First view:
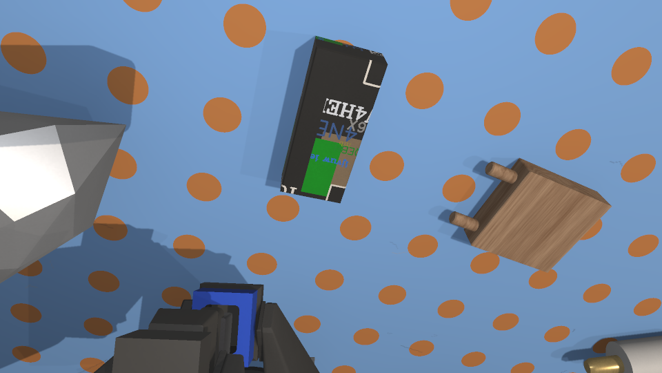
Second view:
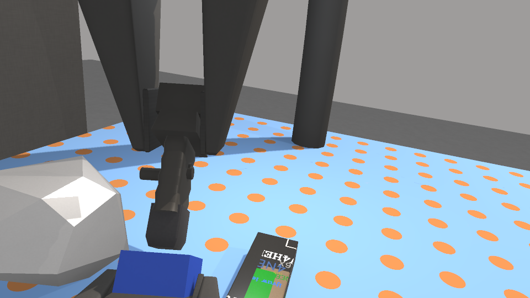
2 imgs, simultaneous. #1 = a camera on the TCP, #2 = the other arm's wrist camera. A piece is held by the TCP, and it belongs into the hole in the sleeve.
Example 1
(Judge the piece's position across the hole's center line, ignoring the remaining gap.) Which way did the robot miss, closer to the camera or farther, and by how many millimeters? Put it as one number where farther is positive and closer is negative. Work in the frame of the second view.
-0.7 mm
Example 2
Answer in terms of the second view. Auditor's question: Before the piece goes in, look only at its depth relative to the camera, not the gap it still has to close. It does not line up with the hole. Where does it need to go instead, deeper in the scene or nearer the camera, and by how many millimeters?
Deeper in the scene, 0.7 mm
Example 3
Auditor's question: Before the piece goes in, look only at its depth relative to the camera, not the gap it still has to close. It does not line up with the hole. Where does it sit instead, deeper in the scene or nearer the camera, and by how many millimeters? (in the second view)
Nearer the camera, 0.7 mm
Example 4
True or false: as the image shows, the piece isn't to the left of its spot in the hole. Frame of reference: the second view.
False
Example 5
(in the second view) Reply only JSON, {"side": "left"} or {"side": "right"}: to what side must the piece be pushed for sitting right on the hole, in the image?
{"side": "right"}
